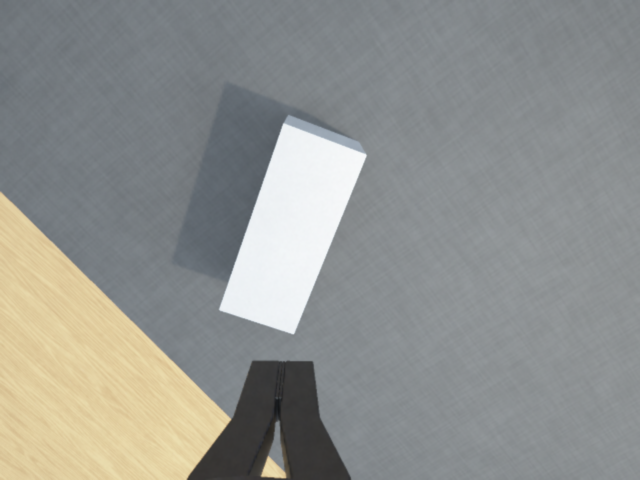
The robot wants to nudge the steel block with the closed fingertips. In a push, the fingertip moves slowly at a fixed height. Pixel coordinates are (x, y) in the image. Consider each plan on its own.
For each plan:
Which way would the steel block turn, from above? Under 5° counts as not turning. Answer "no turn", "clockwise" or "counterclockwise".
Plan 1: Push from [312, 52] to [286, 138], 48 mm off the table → no turn
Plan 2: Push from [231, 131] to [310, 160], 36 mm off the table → clockwise
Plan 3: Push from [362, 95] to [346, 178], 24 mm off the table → clockwise
